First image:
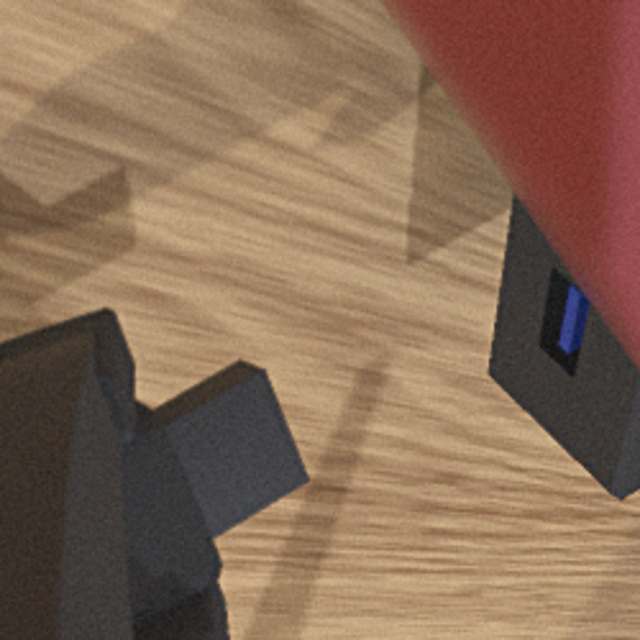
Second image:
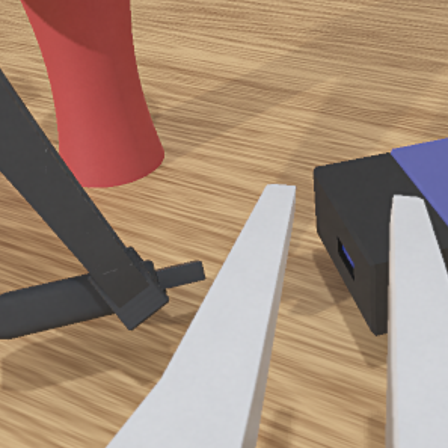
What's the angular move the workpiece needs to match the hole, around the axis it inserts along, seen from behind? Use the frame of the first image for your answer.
33 degrees clockwise
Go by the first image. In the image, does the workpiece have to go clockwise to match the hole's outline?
Yes.
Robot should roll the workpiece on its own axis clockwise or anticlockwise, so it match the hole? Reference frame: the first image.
clockwise
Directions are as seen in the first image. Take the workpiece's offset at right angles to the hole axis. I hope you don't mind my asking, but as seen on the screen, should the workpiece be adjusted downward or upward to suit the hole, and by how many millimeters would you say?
Downward, 5.6 mm
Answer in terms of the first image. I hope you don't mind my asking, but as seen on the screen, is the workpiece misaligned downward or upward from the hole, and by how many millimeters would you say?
Upward, 5.6 mm
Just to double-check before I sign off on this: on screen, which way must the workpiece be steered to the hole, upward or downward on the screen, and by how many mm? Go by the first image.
Downward, 5.6 mm
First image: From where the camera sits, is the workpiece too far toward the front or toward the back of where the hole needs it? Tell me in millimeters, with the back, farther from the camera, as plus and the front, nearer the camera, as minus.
-7.7 mm
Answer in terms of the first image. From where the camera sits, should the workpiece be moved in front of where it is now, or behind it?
behind
